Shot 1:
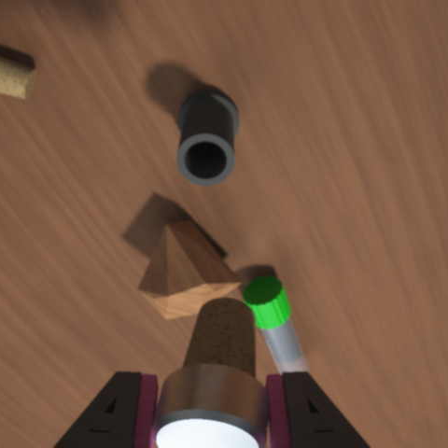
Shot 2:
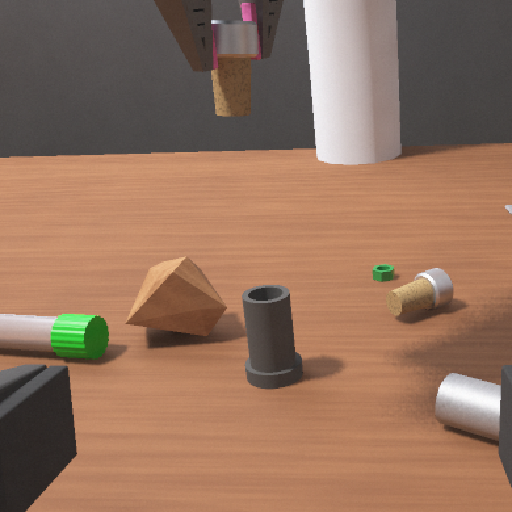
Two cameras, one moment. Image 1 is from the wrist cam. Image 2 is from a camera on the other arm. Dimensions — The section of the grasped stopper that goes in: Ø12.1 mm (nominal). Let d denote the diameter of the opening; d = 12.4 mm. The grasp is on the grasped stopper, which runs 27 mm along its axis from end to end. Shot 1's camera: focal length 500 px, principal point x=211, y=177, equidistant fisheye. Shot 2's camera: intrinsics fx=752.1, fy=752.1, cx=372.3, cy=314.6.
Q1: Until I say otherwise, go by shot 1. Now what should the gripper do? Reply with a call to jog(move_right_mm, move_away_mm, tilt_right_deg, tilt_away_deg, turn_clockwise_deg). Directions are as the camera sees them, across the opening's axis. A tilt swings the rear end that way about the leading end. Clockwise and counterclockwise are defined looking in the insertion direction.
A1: jog(-6.0, 0.7, 6, 0, 0)
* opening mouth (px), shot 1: x=205, y=160
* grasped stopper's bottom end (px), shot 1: x=226, y=318
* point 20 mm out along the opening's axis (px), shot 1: x=202, y=196
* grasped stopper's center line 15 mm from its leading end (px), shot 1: x=217, y=382
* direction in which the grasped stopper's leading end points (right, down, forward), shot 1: [0.12, -0.48, 0.87]
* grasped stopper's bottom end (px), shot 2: x=233, y=114
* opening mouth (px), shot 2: x=265, y=293
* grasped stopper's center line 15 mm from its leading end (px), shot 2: x=230, y=64
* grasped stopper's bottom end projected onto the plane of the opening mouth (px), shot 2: x=255, y=300
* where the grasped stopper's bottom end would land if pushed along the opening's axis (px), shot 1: x=226, y=159

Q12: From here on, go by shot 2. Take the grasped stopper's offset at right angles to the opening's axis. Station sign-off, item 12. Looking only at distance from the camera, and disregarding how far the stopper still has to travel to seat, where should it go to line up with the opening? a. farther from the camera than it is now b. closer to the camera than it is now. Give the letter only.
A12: a

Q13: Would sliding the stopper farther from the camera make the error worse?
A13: No
